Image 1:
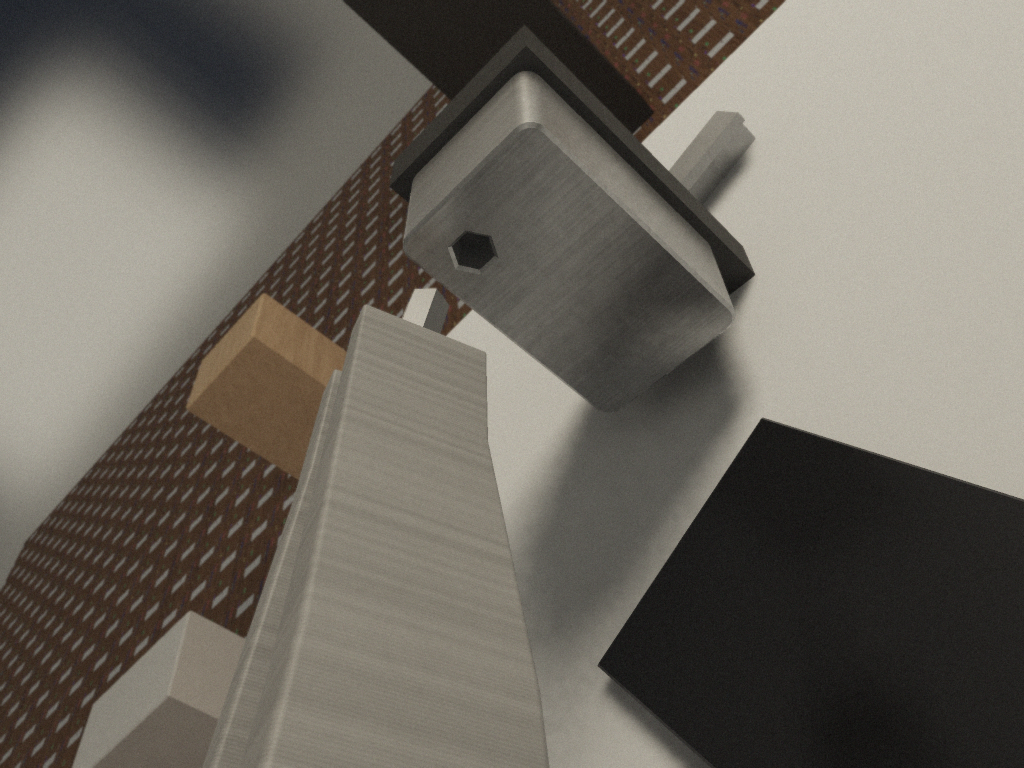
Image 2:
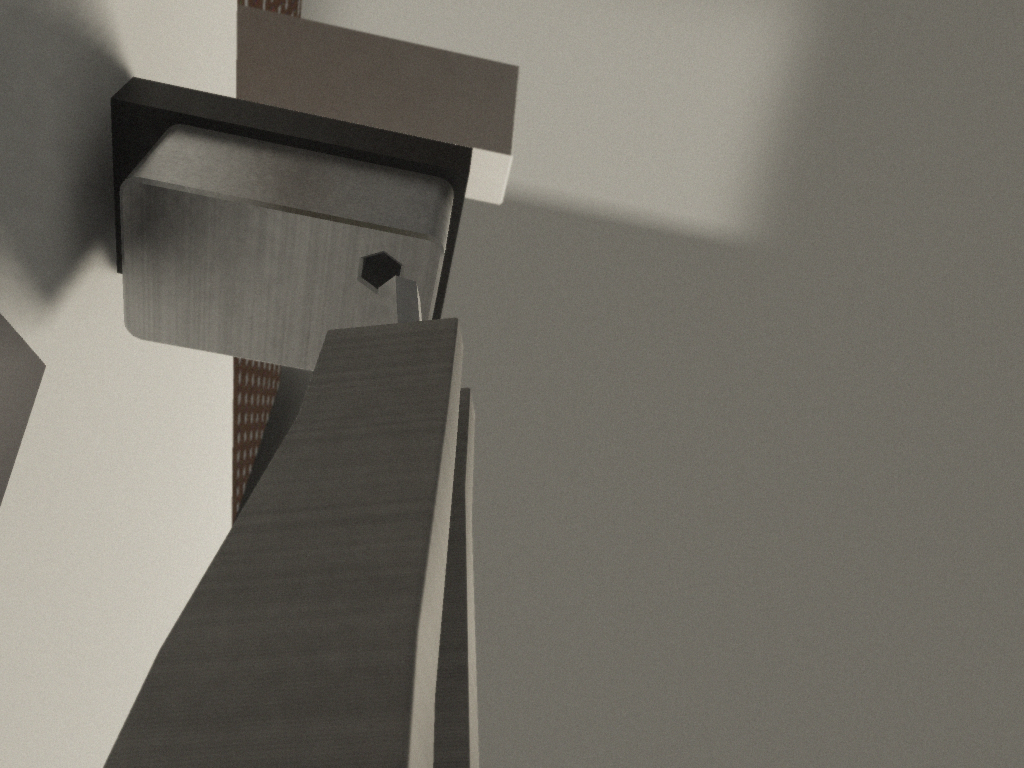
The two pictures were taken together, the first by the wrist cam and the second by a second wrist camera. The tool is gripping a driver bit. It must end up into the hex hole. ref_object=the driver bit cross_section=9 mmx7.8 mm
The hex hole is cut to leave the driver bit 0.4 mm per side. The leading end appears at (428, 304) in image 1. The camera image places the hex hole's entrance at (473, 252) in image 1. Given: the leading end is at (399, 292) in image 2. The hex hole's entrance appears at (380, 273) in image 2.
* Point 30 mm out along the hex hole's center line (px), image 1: (470, 327)
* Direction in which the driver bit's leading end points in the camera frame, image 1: [0.09, -0.53, 0.84]
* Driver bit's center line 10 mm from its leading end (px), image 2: (400, 319)
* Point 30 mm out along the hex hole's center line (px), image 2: (361, 346)
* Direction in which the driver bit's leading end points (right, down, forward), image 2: [-0.12, -0.60, 0.79]
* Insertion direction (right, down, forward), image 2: [0.02, -0.59, 0.81]
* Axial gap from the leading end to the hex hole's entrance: 19.1 mm
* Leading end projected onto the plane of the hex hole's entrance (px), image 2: (409, 249)
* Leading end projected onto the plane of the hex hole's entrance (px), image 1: (432, 259)
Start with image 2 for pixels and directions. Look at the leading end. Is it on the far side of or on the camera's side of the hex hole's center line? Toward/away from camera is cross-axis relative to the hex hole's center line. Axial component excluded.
Camera's side
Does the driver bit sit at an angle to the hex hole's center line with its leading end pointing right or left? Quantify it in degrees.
8° left
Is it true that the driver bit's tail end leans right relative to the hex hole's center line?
Yes
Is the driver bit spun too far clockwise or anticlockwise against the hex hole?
anticlockwise
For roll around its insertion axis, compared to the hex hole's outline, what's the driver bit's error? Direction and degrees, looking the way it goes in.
Counterclockwise 19°
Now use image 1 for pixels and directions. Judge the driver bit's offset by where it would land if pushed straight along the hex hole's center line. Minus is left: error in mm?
-8.9 mm
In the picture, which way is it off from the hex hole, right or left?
left
